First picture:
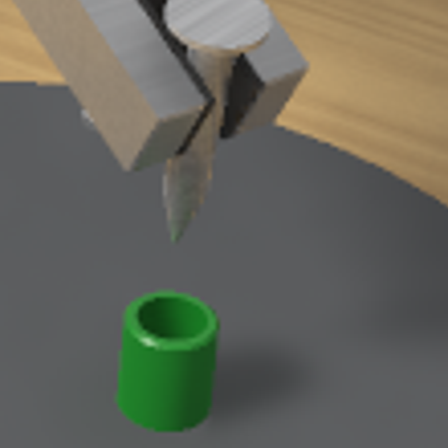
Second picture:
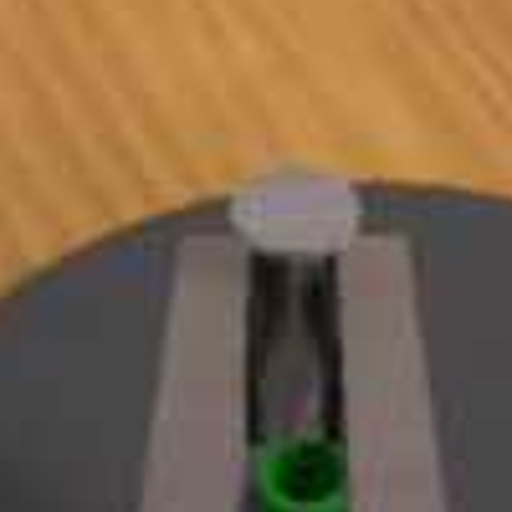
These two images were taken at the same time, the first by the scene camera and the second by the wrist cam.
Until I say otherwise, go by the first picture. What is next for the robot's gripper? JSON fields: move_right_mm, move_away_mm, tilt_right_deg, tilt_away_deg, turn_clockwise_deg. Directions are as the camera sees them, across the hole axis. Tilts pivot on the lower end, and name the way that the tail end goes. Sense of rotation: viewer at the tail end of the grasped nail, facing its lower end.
{"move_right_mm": 0.6, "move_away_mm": -3.3, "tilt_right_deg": -4, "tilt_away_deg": 5, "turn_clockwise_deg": 0}
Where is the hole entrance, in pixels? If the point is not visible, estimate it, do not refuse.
(172, 318)
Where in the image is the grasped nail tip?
(175, 240)
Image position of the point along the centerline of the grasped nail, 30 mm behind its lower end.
(214, 35)
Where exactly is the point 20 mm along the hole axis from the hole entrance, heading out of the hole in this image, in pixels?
(186, 175)
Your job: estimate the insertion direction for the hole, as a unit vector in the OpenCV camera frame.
[0.00, 0.86, 0.50]
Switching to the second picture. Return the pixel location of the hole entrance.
(306, 471)
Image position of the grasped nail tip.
(289, 449)
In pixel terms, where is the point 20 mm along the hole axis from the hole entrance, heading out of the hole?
(308, 360)
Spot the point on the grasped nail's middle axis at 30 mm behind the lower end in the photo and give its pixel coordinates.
(295, 232)
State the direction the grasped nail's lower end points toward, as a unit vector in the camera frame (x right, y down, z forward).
[-0.02, 0.81, 0.59]
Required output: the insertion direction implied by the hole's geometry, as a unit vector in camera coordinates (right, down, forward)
[-0.01, 0.74, 0.67]
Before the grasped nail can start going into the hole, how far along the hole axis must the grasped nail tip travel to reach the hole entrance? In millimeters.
8.5 mm
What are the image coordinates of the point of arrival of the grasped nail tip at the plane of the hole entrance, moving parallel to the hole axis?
(289, 493)
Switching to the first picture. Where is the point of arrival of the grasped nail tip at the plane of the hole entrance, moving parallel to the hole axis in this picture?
(169, 300)
